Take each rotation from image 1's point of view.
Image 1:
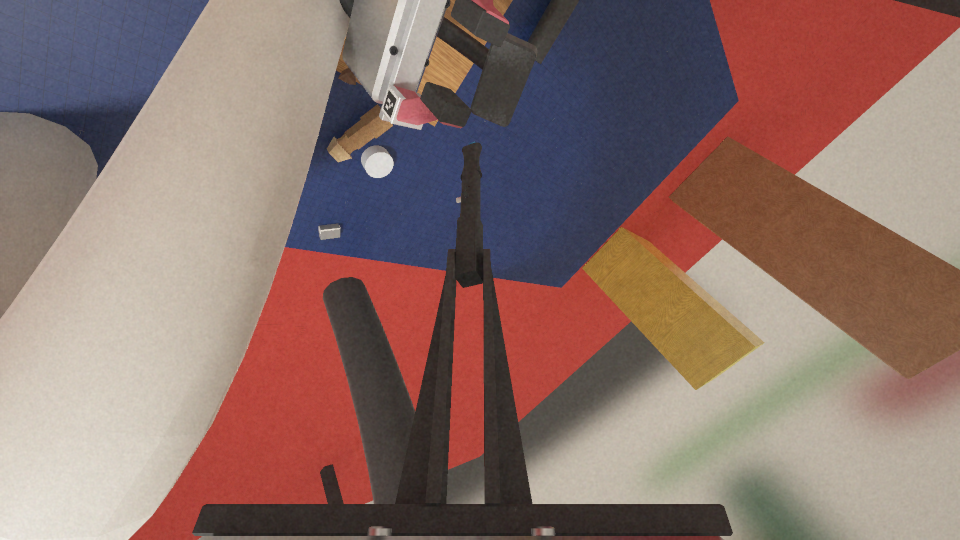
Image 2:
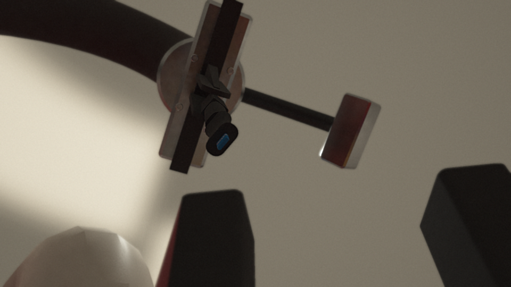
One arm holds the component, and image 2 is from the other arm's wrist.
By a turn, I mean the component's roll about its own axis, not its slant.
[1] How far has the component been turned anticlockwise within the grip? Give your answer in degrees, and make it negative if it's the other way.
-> 22
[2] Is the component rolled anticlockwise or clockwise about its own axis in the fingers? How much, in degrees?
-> 22 degrees anticlockwise
